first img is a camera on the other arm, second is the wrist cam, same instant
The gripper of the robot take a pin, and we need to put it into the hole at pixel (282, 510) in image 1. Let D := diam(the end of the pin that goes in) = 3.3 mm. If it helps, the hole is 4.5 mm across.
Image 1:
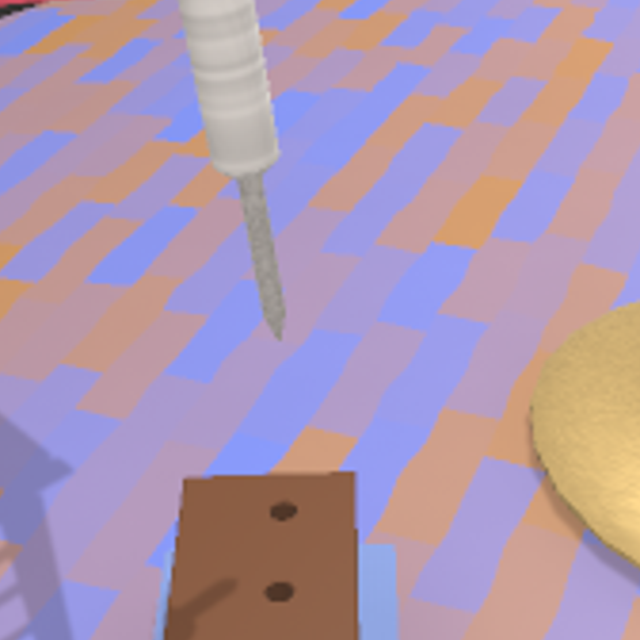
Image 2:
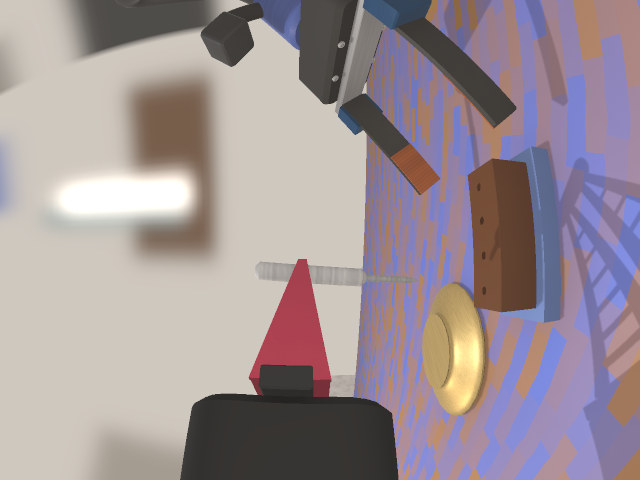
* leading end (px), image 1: [279, 340]
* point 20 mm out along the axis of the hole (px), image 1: [275, 413]
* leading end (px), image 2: [417, 280]
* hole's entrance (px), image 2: [483, 290]
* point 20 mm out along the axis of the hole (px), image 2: [451, 292]
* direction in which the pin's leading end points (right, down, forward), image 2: [0.99, 0.08, 0.07]
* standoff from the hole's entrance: 38 mm
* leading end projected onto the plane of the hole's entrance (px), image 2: [482, 277]
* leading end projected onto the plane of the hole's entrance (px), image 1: [294, 538]
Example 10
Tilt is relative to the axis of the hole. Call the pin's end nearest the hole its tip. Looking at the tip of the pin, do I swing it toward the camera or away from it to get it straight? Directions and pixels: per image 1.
Toward
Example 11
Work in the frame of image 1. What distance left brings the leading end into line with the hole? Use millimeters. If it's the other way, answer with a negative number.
1
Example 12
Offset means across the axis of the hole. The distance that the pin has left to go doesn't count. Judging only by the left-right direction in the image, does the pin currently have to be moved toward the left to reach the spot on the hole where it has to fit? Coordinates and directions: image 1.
Yes
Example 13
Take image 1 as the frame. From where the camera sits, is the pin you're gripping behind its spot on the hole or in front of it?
In front
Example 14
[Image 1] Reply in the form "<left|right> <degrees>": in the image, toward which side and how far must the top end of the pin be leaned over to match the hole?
right 5
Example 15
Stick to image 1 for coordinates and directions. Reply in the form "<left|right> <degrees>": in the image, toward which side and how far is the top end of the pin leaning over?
left 5
